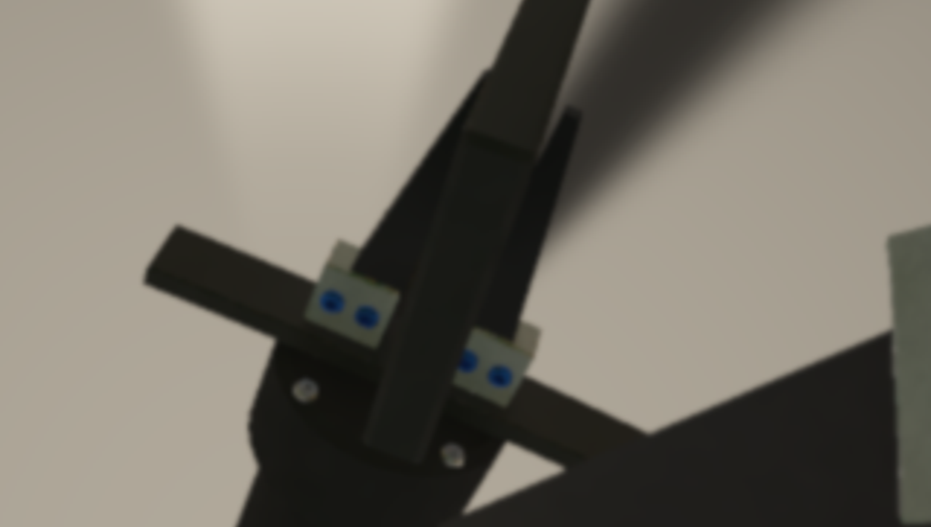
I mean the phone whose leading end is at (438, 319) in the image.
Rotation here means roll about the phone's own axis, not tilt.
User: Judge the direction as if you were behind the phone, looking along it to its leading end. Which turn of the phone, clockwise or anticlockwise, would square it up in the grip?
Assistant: Anticlockwise

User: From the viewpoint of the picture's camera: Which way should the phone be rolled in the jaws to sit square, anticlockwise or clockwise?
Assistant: Clockwise

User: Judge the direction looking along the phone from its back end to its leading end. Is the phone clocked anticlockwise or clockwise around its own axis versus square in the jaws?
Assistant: Clockwise

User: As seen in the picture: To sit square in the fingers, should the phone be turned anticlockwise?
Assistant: No
